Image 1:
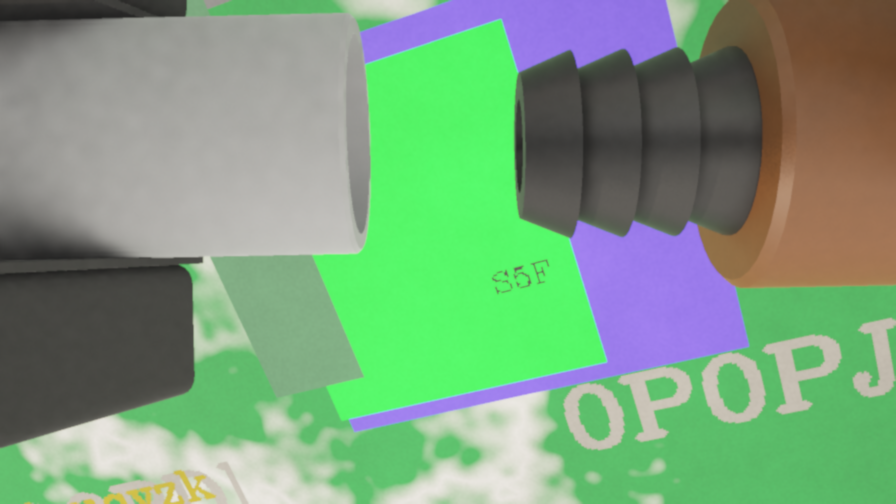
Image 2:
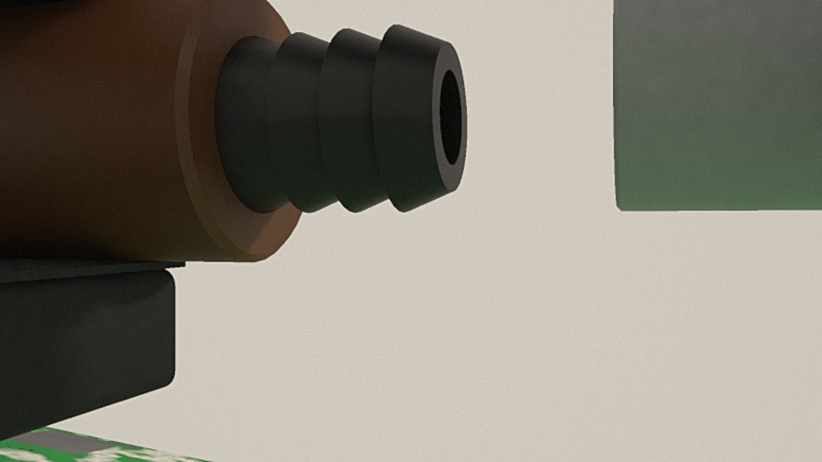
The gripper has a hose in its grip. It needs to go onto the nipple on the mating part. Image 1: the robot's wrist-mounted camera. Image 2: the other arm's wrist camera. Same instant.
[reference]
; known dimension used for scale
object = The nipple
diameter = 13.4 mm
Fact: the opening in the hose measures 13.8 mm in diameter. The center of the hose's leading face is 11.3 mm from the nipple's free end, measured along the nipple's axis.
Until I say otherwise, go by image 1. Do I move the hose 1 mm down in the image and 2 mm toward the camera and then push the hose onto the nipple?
No. That move goes the wrong way. Move the hose 1 mm down in the image and 2 mm away from the camera. Then guide it straight on.
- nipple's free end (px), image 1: [518, 146]
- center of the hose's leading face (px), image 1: [359, 135]
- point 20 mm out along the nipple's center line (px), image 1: [240, 152]
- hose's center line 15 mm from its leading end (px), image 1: [145, 140]
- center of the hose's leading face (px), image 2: [616, 84]
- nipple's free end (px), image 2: [451, 117]
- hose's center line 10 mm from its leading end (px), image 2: [786, 75]
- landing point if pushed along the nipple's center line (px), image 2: [447, 93]
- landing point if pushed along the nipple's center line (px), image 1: [520, 131]
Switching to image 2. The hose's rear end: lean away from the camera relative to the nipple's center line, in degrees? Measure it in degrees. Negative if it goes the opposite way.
0
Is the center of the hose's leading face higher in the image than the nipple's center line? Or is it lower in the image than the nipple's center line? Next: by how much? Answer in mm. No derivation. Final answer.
2 mm higher
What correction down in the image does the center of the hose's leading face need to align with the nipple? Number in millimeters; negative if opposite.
2
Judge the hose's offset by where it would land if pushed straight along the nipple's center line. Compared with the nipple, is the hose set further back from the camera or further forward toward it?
Further forward
